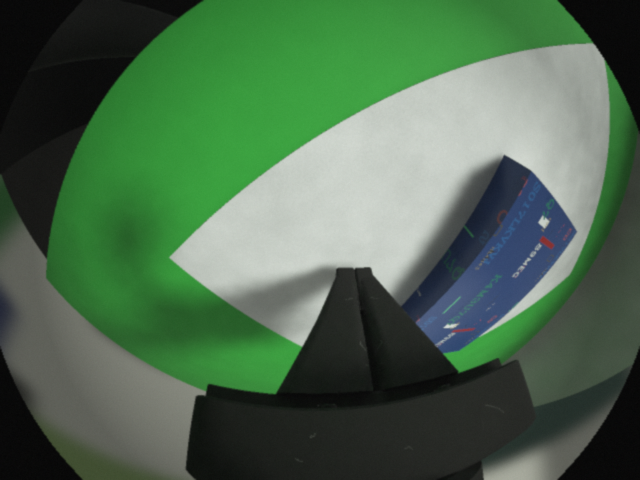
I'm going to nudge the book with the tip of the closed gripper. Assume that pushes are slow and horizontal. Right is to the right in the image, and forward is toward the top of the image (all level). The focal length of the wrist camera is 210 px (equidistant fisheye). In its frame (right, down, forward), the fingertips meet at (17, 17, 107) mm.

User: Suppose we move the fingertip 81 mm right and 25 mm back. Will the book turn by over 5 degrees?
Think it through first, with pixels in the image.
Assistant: The push goes from (353, 272) to (458, 290).
In the image, it goes mostly right.
The center of mass is at (481, 295).
The push's line passes through the center of mass.
Pushing right, through the center of mass, slides it with almost no turn.
Answer: No

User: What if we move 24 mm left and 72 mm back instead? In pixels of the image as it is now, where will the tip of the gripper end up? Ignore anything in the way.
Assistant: (311, 334)

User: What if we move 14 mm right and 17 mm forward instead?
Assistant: (384, 248)
